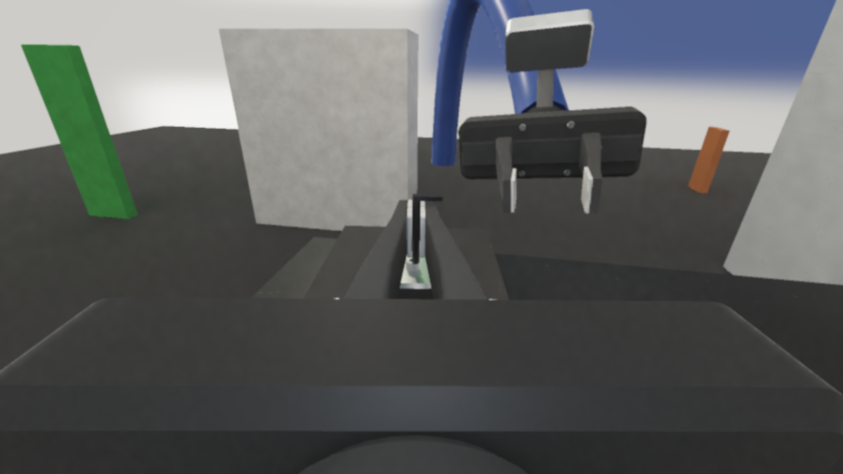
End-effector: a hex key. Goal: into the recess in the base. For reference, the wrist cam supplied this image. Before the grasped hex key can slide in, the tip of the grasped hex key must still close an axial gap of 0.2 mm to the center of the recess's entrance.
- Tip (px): [415, 262]
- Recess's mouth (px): [412, 260]
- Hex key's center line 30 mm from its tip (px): [416, 206]
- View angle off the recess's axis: 61.1°
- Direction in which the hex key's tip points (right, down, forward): [-0.01, 0.90, 0.43]
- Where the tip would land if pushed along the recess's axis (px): [415, 263]

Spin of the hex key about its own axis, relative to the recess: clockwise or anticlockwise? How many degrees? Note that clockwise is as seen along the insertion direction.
Unclear from this view: probably between 51.0° clockwise and 11.0° anticlockwise. A closer look or another angle would help.
